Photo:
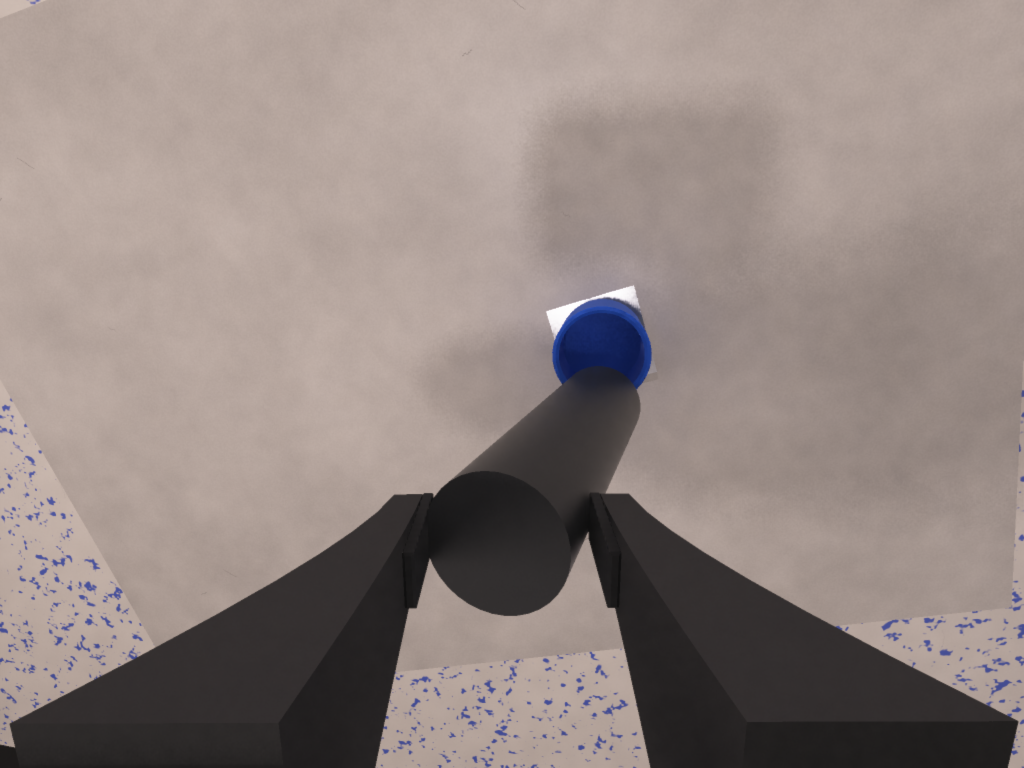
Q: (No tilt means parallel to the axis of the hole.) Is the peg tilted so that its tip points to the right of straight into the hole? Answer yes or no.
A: yes

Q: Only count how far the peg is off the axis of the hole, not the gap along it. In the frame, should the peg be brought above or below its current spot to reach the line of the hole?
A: Above
